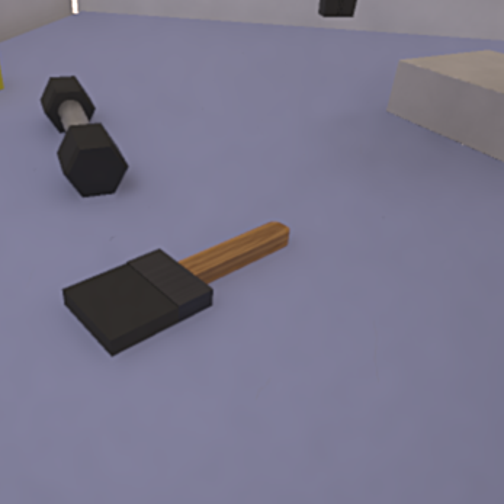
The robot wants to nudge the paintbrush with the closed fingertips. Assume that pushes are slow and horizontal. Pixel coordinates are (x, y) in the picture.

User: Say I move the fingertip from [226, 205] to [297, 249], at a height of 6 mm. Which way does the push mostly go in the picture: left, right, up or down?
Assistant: right

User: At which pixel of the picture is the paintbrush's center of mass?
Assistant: [175, 280]

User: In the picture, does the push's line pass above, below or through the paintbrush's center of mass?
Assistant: Above it

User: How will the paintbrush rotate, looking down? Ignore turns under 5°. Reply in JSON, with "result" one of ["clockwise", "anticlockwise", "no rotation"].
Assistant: {"result": "clockwise"}
